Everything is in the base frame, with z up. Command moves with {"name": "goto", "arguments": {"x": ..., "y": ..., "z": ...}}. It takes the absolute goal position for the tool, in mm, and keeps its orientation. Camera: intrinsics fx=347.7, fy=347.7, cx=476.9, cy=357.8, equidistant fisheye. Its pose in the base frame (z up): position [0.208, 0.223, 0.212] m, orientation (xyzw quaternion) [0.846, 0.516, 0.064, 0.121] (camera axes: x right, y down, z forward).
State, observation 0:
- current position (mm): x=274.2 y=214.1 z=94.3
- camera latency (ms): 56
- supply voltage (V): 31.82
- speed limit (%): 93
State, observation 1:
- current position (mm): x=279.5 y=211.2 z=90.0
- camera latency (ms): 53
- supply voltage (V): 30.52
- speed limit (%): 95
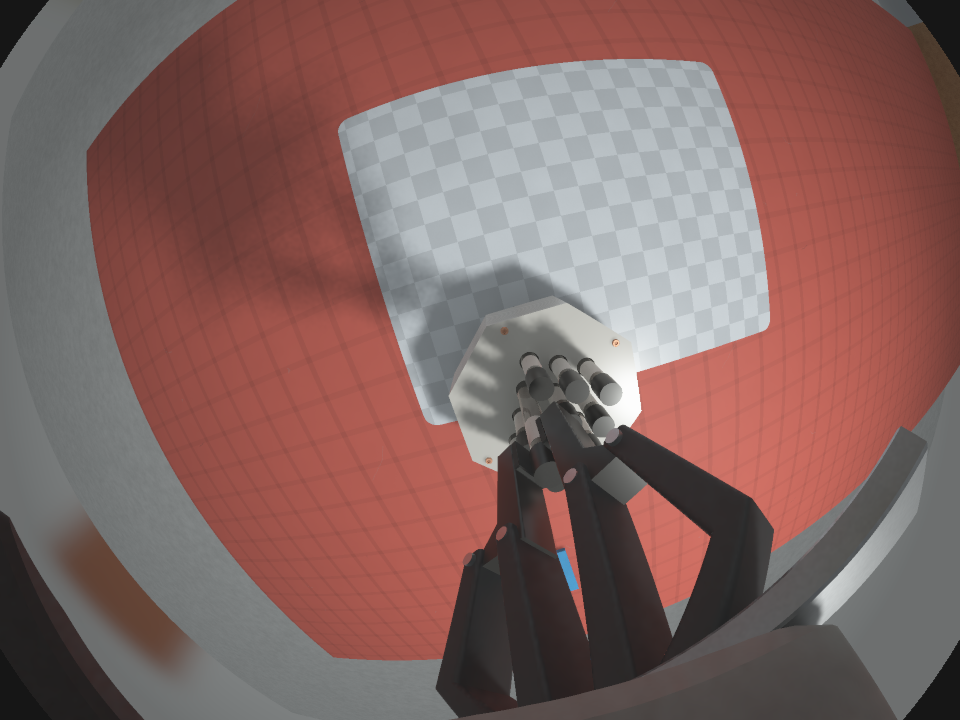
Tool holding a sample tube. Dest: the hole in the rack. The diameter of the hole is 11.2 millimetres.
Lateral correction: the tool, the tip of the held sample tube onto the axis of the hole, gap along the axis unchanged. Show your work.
Now at x=279.5 y=211.2 z=90.0
Move by x=0.9 y=0.4 z=0.0
x: 279.5 + 0.9 = 280.4
y: 211.2 + 0.4 = 211.6
z: 90.0 + 0.0 = 90.0
Final answer: {"name": "goto", "arguments": {"x": 280.4, "y": 211.6, "z": 90.0}}
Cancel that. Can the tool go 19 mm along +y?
{"name": "goto", "arguments": {"x": 279.5, "y": 230.2, "z": 90.0}}
